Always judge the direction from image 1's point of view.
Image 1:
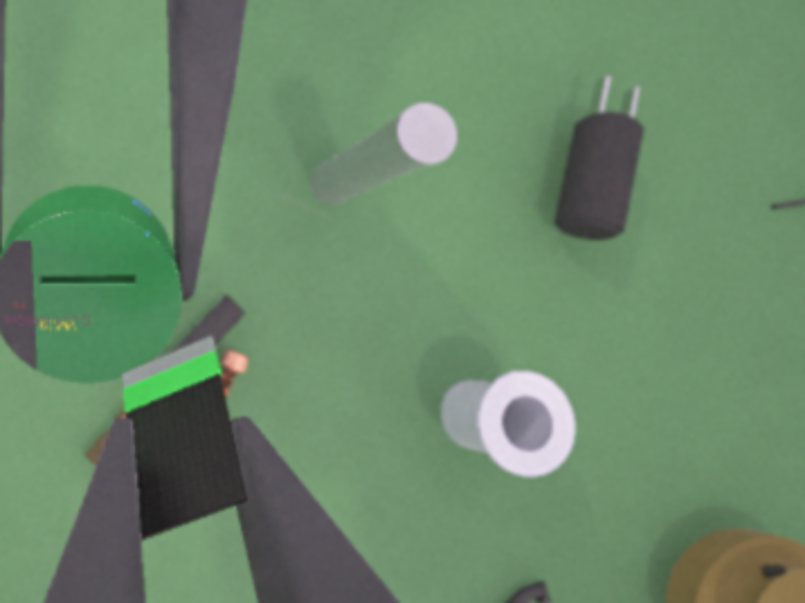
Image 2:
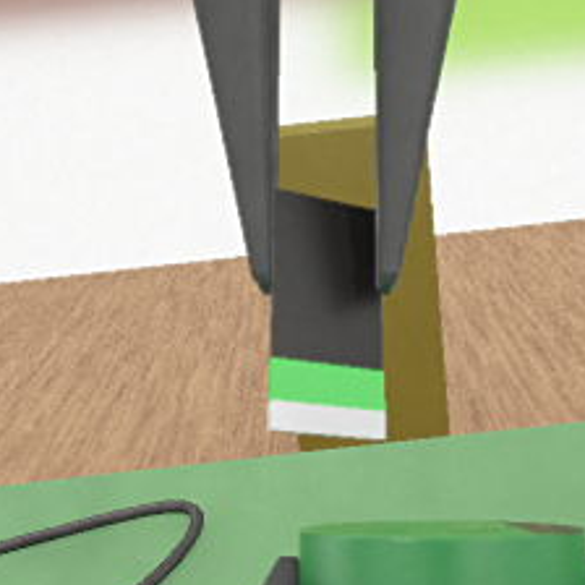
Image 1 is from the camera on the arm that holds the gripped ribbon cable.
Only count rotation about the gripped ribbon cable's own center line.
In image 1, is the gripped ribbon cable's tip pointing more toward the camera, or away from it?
away

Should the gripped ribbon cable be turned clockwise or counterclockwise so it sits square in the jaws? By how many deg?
27.6° clockwise
